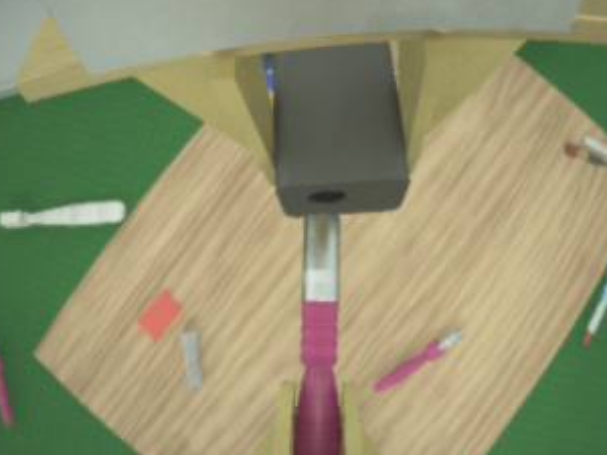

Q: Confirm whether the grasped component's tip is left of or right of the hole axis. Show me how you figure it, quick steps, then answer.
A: Tip at (322, 217), hole at (327, 198)
Gap along the axis ≈ 4.4 mm
Pushed straight in, it lands at (320, 198)
Its miss has a component of 6.3 px left
Scale that way ≈ 4.61 px/mm
Offset = 6.3 / 4.61 = 1.4 mm
Answer: left
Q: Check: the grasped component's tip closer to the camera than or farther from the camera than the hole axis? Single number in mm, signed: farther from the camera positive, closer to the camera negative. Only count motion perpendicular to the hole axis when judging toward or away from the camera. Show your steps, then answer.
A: Tip at (322, 217), hole at (327, 198)
Gap along the axis ≈ 4.4 mm
Pushed straight in, it lands at (320, 198)
Its miss has a component of 0.2 px closer to the camera
Scale that way ≈ 1.52 px/mm
Offset = 0.2 / 1.52 = 0.1 mm
Answer: -0.1
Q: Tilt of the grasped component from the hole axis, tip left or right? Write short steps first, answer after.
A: Tip at (322, 217)
30 mm back along its center line: (319, 359)
If it were straight, that would be at (331, 359)
The difference has a component of 12.7 px left
At about 4.91 px/mm, that's 12.7 / 4.91 = 2.6 mm
Its rear end leans asin(2.6 / 30) = 5° that way, so its tip points right
Answer: right
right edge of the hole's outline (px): (345, 196)
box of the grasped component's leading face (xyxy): [303, 212, 340, 222]
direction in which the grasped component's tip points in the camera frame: [0.02, -0.98, 0.21]
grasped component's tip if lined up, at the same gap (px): (328, 217)
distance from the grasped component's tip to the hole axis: 1.4 mm
